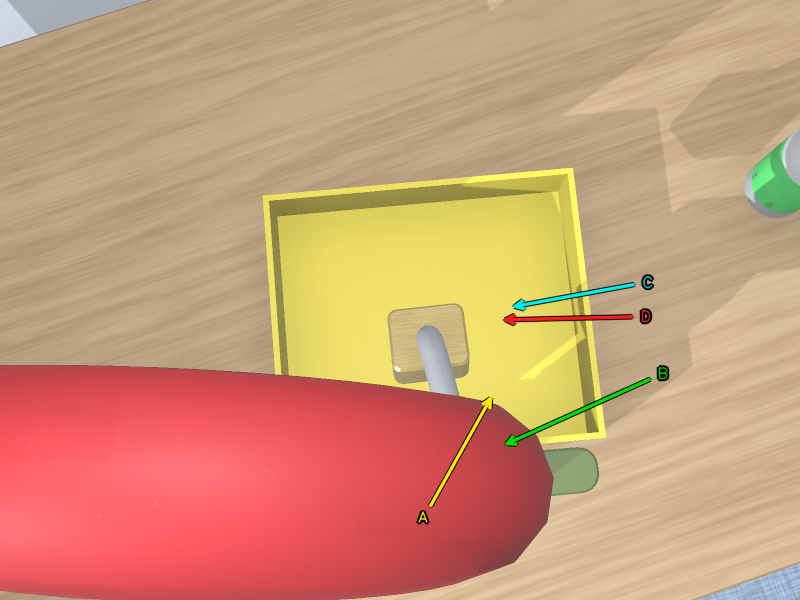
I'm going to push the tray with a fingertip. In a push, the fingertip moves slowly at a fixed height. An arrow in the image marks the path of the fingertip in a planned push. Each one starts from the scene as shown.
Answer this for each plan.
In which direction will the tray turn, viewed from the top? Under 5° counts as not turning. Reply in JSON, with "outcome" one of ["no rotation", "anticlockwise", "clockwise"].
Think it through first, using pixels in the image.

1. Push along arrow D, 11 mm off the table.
Center of mass: [429, 320]
Path: [631, 316] to [505, 319]
The line of the push goes through the center of mass.
That leaves almost no lever to turn it.
Answer: {"outcome": "no rotation"}

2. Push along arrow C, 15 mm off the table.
Center of mass: [429, 320]
Path: [633, 284] to [515, 306]
Looking along the push, its line passes 1 mm left of the center of mass.
That leaves almost no lever to turn it.
Answer: {"outcome": "no rotation"}
